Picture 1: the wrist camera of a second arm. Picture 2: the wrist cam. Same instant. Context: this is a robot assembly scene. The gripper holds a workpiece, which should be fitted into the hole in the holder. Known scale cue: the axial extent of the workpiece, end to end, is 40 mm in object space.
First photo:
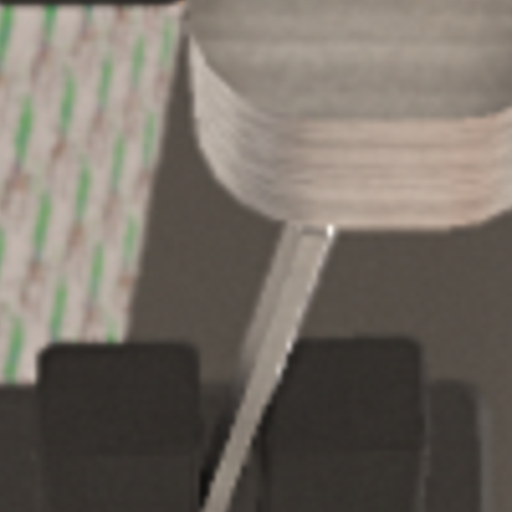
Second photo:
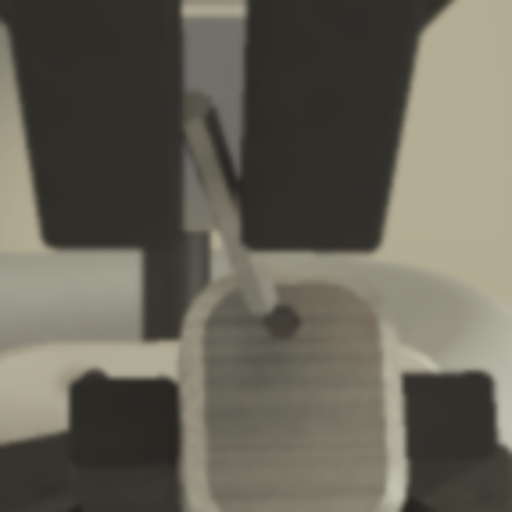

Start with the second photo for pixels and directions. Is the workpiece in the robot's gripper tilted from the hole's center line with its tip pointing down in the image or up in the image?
Down

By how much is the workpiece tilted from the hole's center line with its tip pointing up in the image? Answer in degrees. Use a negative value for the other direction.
-8

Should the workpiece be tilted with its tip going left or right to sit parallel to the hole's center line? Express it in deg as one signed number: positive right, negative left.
-11

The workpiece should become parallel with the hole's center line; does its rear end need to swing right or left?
Right

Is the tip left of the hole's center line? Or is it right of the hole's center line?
Left

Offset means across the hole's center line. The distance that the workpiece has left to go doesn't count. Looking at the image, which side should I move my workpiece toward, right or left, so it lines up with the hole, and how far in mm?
Right, 3 mm
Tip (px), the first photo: (314, 215)
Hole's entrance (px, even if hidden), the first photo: (362, 147)
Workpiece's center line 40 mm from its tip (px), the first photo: (209, 505)
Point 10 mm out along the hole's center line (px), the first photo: (359, 215)
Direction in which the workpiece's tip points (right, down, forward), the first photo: [0.20, -0.59, -0.78]
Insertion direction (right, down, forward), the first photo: [0.02, -0.47, -0.88]
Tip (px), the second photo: (261, 300)
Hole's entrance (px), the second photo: (282, 322)
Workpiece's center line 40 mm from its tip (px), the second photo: (193, 105)
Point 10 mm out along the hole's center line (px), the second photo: (291, 300)
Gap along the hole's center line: 10 mm
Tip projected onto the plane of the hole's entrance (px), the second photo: (253, 321)
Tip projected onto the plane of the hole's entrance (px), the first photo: (314, 148)
